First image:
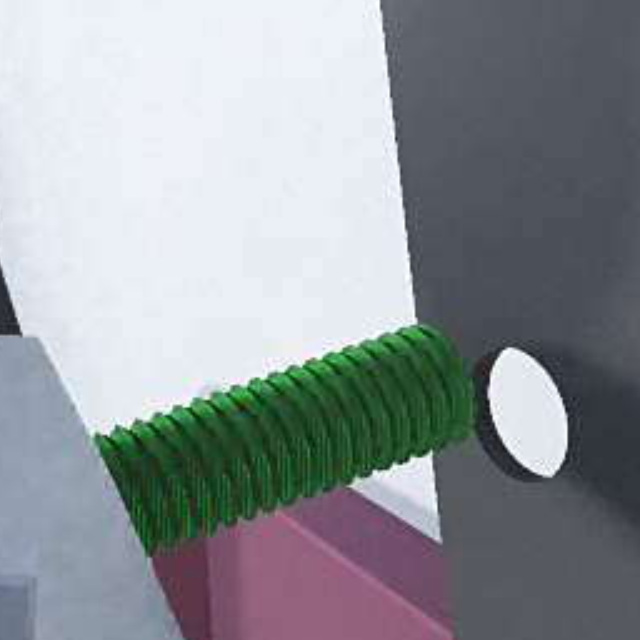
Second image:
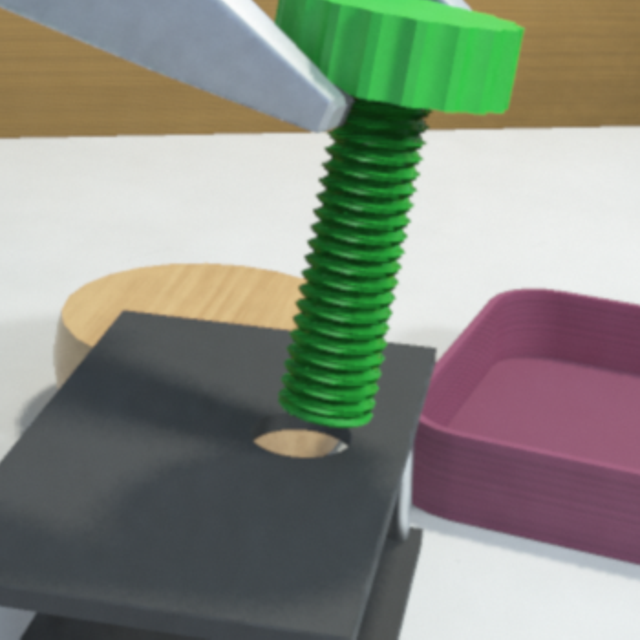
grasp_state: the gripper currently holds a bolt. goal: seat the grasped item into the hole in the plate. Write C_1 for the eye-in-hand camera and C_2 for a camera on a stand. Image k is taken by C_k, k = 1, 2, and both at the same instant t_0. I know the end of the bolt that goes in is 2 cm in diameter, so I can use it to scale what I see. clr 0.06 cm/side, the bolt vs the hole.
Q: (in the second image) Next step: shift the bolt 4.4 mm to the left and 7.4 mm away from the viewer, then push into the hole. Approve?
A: Not yet. Swing the bolt's tail end 7 degrees to the left and 6 degrees toward the viewer, pivoting on its tip. Then make that move, and push it straight in.
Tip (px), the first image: (439, 381)
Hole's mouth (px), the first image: (515, 415)
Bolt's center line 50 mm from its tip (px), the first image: (141, 488)
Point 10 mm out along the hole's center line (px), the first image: (462, 430)
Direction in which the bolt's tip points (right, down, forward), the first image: [0.93, -0.31, 0.20]
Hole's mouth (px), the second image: (301, 434)
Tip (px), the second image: (324, 410)
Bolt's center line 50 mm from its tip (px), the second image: (370, 171)
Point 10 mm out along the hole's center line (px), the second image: (303, 389)
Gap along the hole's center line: 8.9 mm
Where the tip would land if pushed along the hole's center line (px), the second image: (321, 451)
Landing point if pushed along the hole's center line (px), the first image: (486, 369)
